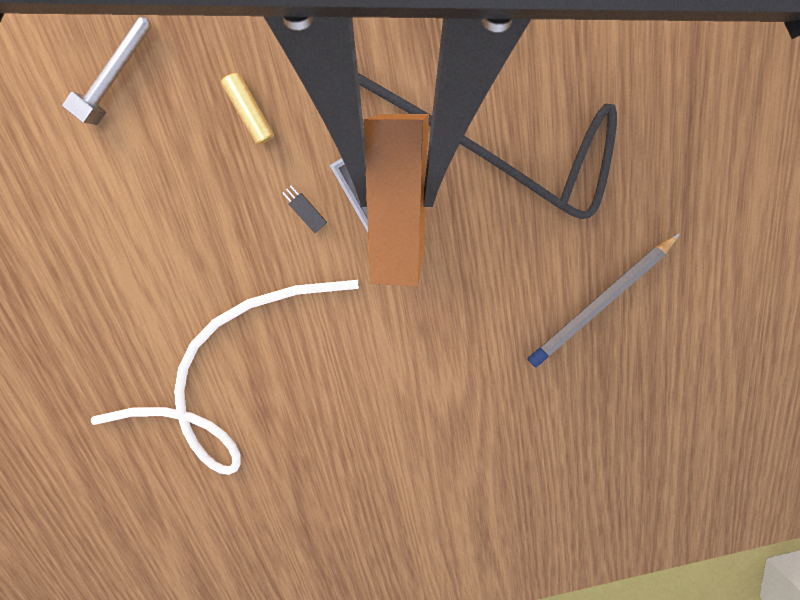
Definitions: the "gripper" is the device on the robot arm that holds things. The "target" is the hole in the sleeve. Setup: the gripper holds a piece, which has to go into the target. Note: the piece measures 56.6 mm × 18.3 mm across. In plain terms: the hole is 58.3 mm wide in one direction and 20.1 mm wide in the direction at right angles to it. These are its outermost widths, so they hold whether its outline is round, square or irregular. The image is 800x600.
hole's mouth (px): (375, 202)
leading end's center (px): (404, 188)
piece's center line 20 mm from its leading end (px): (399, 199)
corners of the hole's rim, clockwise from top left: (338, 167), (366, 151), (409, 234), (383, 248)
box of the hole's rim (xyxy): [338, 151, 409, 248]
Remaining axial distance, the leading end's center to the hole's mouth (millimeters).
Can't tell exactly from nearly end-on: about 72 to 98 mm. A side view would help.
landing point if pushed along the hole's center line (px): (391, 182)
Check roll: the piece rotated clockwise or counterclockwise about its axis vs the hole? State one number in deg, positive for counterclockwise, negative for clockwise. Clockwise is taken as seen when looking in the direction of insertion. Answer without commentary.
-29
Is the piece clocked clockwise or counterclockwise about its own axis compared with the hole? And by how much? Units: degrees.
29 degrees clockwise
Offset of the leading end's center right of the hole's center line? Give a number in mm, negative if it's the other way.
10.5
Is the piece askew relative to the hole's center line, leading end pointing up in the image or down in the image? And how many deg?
10 degrees up
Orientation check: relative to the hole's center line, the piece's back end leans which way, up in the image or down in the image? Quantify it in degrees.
10 degrees down
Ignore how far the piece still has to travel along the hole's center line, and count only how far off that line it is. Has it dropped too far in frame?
No
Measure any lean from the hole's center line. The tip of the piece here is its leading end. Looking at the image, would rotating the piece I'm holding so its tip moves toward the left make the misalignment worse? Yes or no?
No
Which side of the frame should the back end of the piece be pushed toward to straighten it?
Right
